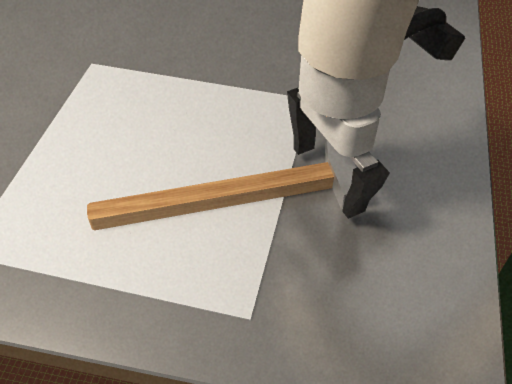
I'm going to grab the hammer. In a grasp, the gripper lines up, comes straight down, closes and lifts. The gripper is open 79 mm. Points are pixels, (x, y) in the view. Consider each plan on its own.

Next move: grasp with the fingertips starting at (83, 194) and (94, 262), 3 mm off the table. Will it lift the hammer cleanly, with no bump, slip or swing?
No.

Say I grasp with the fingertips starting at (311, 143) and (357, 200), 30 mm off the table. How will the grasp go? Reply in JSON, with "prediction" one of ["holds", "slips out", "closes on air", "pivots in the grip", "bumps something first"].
{"prediction": "closes on air"}

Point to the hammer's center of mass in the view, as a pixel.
(323, 176)
